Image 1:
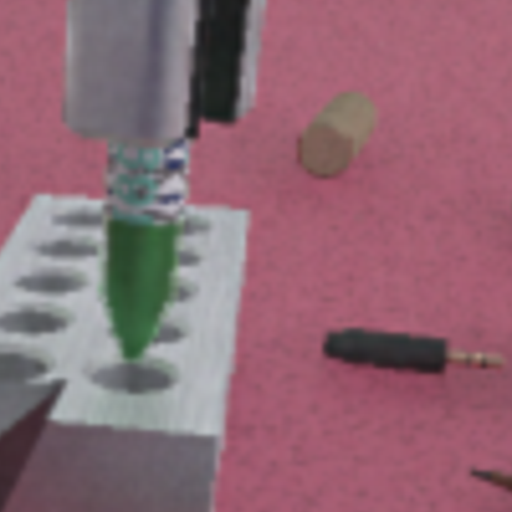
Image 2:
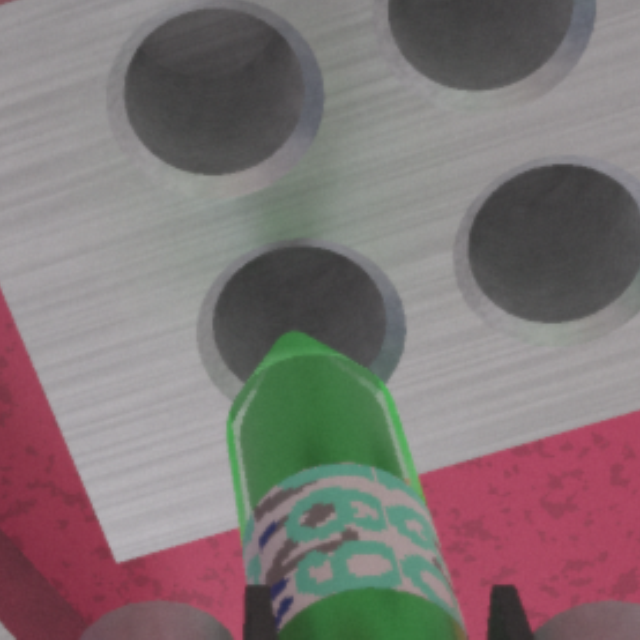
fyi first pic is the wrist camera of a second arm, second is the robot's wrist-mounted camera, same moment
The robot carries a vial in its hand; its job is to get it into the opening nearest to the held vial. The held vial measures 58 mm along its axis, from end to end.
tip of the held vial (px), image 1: (131, 360)
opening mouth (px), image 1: (132, 372)
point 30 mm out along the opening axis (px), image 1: (140, 222)
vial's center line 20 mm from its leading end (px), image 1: (139, 260)
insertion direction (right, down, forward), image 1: [-0.02, 0.87, 0.49]
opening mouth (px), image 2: (301, 332)
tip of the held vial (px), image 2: (294, 349)
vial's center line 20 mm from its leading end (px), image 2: (323, 477)
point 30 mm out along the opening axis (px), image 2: (335, 526)
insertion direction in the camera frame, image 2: [0.03, -0.32, 0.95]
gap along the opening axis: 2.9 mm
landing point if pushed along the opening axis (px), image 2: (291, 333)
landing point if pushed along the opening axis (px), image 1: (130, 374)
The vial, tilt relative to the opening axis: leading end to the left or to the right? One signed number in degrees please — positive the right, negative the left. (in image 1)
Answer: -1.3
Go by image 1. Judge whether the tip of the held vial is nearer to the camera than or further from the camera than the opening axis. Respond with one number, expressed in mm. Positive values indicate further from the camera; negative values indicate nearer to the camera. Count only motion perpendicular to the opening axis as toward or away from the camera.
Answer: -0.8
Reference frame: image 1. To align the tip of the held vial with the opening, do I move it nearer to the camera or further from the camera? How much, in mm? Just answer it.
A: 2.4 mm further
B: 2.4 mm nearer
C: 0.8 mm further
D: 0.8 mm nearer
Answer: C
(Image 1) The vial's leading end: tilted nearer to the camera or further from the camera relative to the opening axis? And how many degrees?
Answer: 1.4° nearer
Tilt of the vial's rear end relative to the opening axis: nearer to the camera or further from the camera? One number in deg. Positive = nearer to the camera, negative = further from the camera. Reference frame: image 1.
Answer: -1.4
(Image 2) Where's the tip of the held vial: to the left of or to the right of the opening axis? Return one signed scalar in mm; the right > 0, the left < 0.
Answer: -0.9
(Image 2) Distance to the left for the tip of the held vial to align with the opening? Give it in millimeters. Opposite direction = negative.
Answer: -0.9
